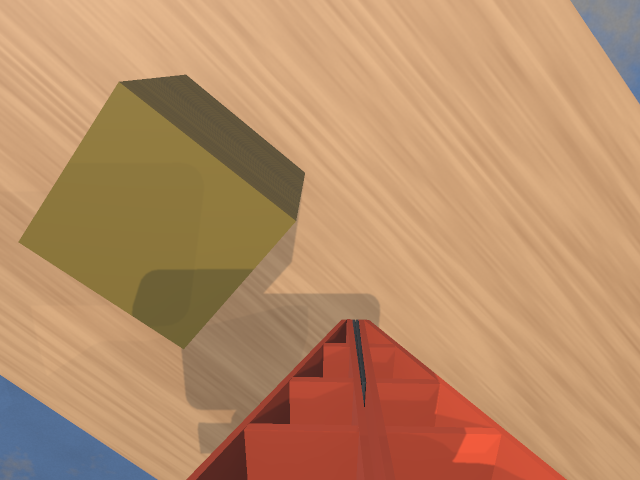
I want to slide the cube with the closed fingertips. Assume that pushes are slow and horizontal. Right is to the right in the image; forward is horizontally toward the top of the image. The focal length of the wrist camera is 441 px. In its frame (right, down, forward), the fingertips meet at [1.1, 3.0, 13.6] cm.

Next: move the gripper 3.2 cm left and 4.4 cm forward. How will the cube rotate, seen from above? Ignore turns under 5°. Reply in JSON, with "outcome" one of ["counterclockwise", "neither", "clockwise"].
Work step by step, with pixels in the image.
The push goes from [354, 337] to [242, 200].
In the image, it goes mostly up.
The center of mass is at [184, 201]. Projected to the push's height, it's at [175, 211].
The push's line passes right of the center of mass.
Pushing up, right of the center of mass, turns it counterclockwise.
Answer: {"outcome": "counterclockwise"}

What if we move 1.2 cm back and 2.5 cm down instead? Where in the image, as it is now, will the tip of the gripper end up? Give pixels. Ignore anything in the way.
[349, 326]

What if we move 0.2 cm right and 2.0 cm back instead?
[358, 390]

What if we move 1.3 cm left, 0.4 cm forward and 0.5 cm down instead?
[313, 316]
